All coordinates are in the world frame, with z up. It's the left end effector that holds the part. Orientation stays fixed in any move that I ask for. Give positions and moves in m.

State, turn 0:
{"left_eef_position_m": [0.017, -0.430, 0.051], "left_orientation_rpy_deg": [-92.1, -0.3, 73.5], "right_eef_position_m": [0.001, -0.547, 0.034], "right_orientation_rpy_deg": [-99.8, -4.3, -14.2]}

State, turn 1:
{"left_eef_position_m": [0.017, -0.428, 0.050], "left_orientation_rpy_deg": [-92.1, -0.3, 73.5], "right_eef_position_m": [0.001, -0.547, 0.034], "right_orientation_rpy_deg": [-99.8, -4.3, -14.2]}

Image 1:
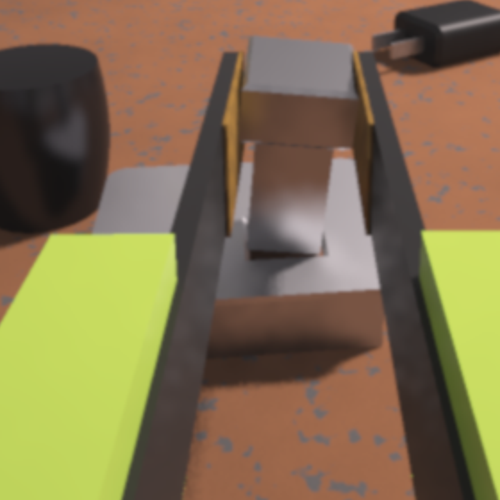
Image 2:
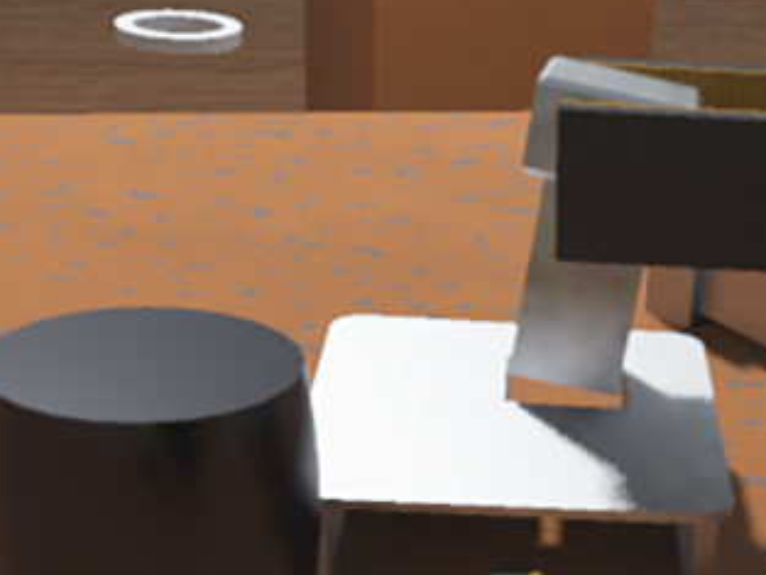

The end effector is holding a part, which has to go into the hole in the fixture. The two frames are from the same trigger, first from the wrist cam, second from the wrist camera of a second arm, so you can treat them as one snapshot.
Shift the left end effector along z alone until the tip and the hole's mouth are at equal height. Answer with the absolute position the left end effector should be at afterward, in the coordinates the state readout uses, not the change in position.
[0.017, -0.428, 0.048]
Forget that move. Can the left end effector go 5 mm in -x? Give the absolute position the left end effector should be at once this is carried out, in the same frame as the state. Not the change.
[0.012, -0.428, 0.050]
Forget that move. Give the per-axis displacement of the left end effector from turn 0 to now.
[0.000, 0.002, -0.001]
